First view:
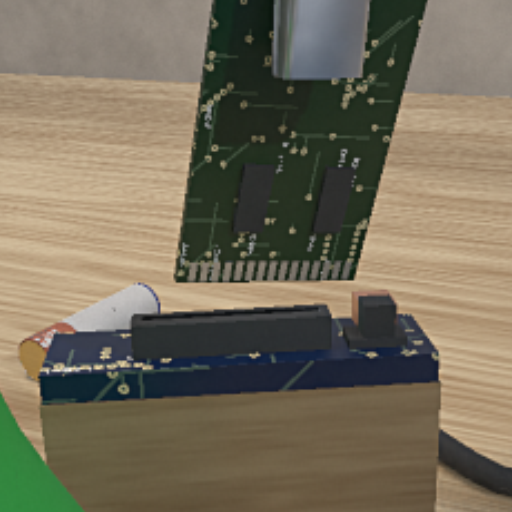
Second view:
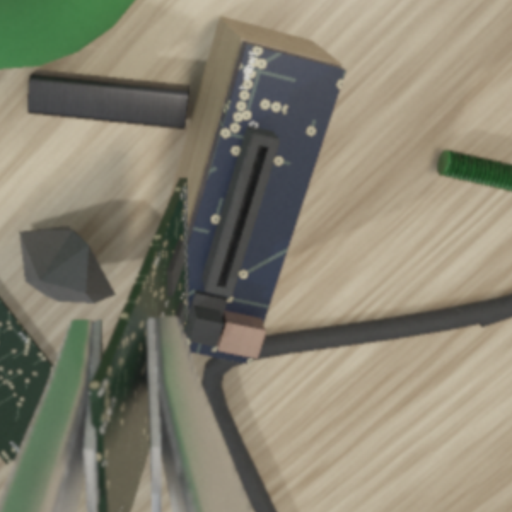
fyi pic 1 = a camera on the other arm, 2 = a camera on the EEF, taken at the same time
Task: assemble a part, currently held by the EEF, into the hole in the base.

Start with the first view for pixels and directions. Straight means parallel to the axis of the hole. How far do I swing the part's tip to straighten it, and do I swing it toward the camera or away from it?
11.8°, toward the camera
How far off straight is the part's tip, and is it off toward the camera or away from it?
11.8°, away from the camera
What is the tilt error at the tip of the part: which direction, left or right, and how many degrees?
Left, 11.3°
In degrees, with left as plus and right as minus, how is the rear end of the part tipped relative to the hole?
-11.3°
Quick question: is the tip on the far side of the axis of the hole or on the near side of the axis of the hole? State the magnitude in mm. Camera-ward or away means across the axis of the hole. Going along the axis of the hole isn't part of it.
11.6 mm to the near side
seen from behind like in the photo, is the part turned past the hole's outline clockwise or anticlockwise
anticlockwise
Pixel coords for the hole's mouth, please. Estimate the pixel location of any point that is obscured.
(230, 313)
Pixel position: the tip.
(266, 280)
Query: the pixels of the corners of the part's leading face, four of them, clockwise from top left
(173, 279), (350, 276), (353, 281), (175, 283)
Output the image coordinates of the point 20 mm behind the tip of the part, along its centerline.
(288, 170)
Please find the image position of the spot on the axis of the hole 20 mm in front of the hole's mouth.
(225, 207)
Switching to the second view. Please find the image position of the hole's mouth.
(241, 218)
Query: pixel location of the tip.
(184, 249)
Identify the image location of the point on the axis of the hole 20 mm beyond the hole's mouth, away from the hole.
(257, 256)
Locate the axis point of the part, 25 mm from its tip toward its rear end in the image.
(158, 323)
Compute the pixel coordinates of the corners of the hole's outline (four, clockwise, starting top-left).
(259, 144), (269, 147), (225, 288), (216, 286)
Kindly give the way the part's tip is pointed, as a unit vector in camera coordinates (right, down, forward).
[0.19, -0.39, 0.90]
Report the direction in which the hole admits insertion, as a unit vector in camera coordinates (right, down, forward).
[-0.06, -0.28, 0.96]
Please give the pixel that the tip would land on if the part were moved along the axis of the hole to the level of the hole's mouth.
(180, 231)
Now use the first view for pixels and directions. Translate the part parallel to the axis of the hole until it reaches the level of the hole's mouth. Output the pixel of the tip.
(267, 333)
